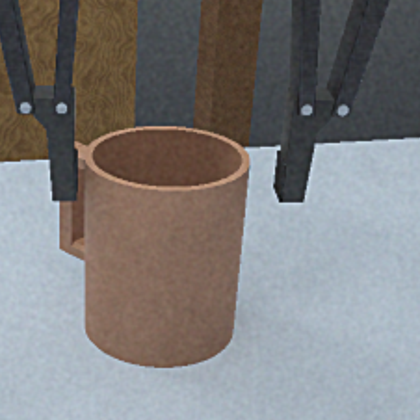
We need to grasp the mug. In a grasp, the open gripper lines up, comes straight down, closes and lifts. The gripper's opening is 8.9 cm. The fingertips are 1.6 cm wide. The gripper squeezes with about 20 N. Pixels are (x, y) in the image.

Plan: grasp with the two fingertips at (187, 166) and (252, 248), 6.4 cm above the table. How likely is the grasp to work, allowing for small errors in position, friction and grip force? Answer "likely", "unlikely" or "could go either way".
could go either way
